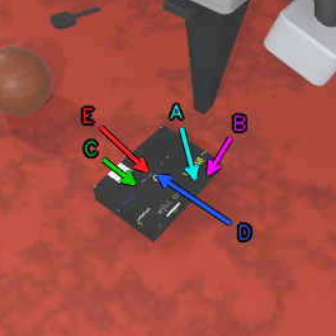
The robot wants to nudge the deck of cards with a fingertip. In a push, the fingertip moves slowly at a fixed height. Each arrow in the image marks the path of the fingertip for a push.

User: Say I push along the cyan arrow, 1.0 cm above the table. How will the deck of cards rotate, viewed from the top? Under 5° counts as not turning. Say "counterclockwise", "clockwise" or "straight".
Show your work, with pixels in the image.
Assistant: The push goes from [181, 129] to [194, 177].
In the image, it goes mostly down.
The center of mass is at [158, 179].
The push's line passes right of the center of mass.
Pushing down, right of the center of mass, turns it clockwise.
Answer: clockwise
